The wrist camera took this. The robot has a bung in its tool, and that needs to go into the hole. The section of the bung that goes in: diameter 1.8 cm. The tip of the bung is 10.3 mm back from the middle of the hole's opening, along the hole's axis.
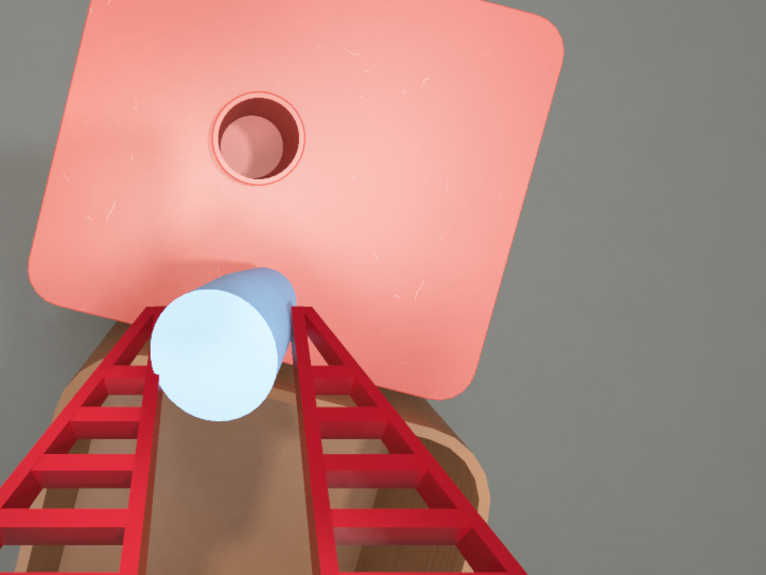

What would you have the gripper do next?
Tilt the bung's tail end 14.9° right, pivoting on its leading end. Shift the bung 34.6 mm up in the image. Then guide it straight in.

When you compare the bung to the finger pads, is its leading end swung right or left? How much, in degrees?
right, 14.9°

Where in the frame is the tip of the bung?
(263, 300)

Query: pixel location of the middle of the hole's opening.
(258, 138)

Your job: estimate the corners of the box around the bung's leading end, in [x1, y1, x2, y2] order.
[231, 267, 296, 333]

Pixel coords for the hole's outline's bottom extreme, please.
(258, 179)

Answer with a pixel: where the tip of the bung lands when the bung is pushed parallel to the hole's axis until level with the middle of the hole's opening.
(260, 290)

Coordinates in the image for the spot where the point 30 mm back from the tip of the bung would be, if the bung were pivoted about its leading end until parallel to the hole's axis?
(275, 344)

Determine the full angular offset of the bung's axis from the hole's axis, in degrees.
14.9°
